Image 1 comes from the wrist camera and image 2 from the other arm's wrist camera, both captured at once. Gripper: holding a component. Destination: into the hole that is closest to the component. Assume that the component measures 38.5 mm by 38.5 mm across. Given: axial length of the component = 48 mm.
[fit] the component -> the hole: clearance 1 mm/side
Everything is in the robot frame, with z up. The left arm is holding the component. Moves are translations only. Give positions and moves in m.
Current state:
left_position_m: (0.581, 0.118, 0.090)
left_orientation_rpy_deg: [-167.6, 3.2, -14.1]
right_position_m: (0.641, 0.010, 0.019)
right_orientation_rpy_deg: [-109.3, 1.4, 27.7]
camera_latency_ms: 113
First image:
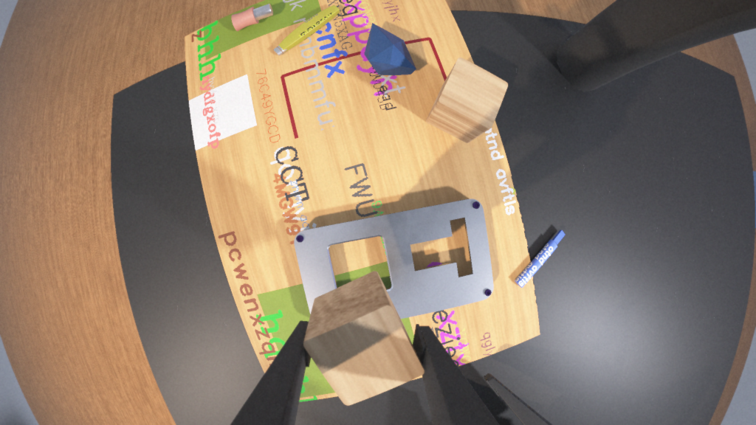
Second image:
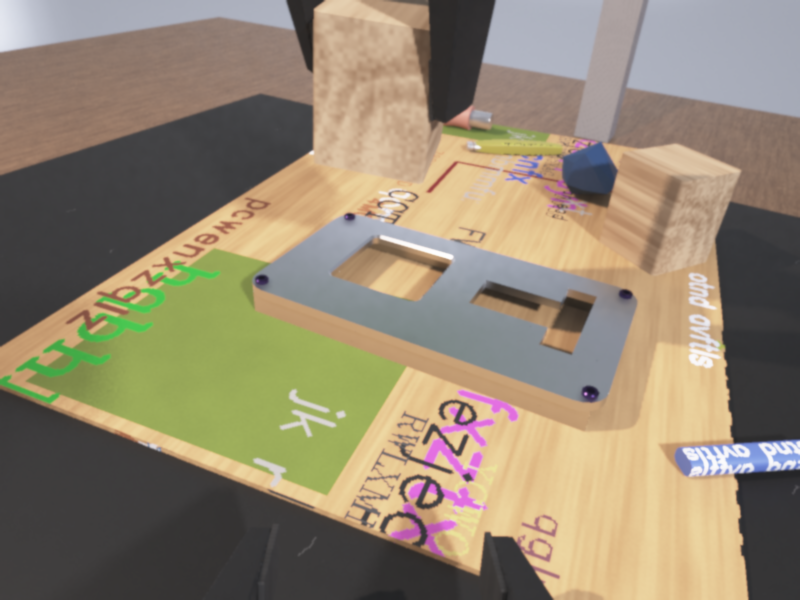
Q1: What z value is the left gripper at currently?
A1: 0.090 m
